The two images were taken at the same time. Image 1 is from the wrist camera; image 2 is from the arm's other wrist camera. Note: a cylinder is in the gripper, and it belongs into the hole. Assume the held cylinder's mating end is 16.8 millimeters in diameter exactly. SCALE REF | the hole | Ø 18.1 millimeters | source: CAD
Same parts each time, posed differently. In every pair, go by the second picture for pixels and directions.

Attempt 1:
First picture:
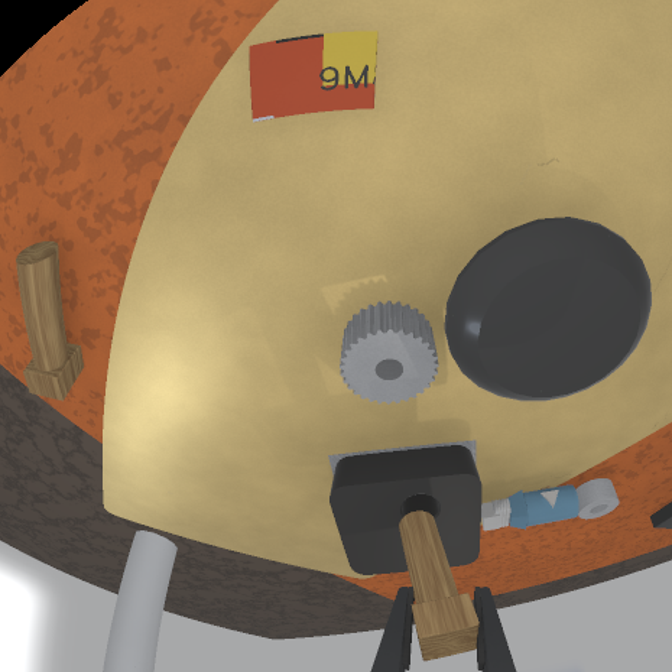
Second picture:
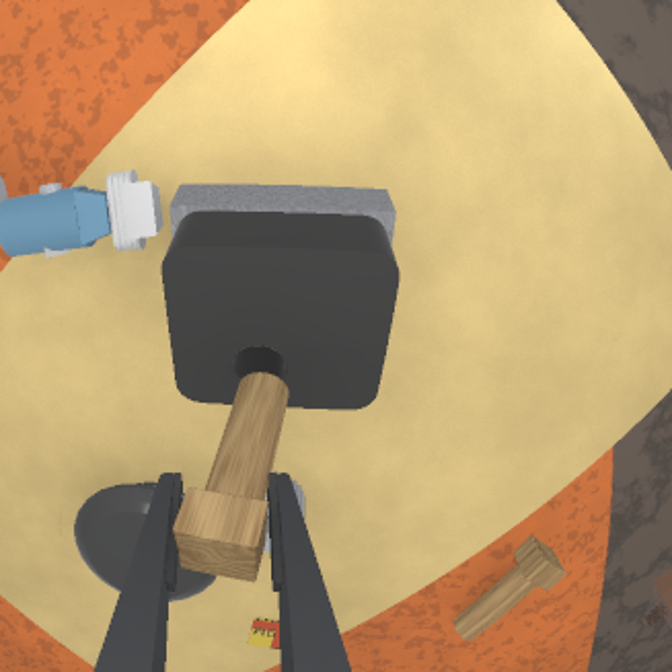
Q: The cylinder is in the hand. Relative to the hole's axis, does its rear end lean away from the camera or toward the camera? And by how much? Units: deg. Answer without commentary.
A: 0°

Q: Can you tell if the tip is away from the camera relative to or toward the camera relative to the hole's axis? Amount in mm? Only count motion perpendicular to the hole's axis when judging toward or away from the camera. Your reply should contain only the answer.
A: 0.5 mm away

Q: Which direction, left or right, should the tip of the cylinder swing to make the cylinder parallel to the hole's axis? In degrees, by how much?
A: 7° left

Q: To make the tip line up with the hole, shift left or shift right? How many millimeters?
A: 2.4 mm left

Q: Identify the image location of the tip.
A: x=263, y=391

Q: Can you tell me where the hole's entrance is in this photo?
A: x=258, y=368

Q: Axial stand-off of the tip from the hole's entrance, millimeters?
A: 10.8 mm

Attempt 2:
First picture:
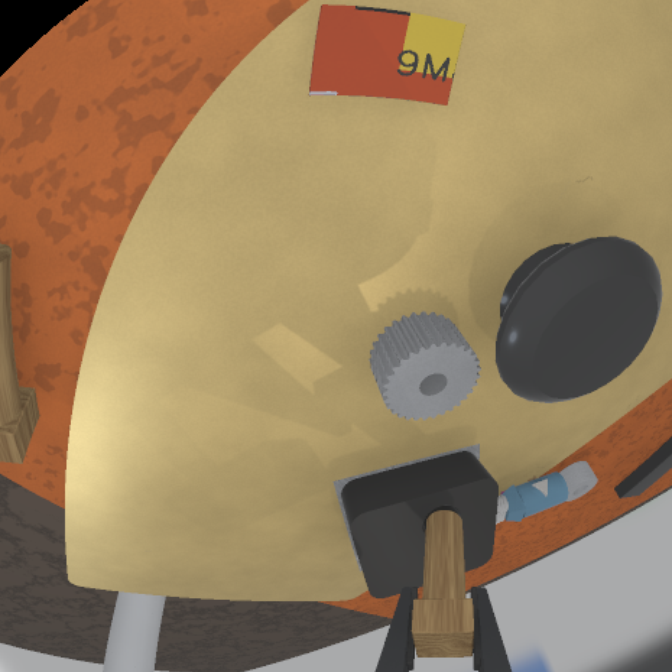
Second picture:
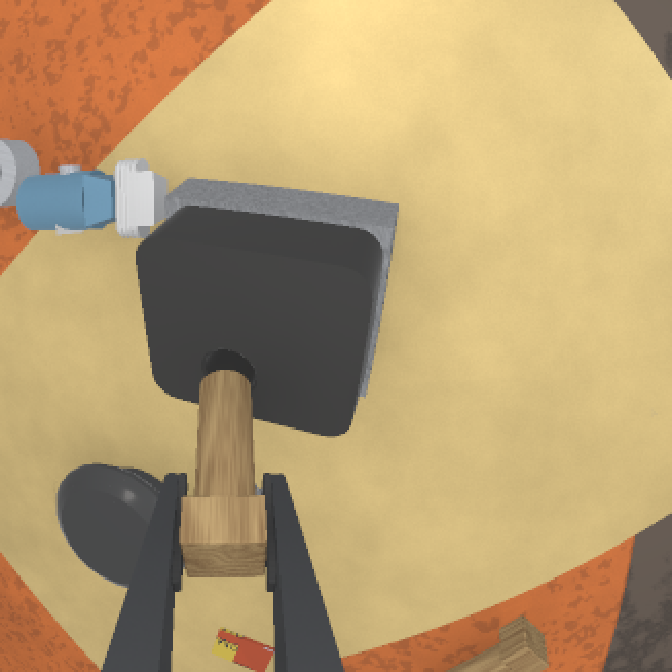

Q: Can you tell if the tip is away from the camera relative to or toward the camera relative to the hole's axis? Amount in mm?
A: 2.6 mm away

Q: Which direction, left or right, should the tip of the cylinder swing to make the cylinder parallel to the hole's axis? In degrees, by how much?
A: 20° right

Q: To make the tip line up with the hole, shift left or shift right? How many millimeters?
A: 1.6 mm left

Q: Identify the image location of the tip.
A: x=225, y=388

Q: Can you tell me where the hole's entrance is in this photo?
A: x=228, y=373

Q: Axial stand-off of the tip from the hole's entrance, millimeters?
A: 4.5 mm
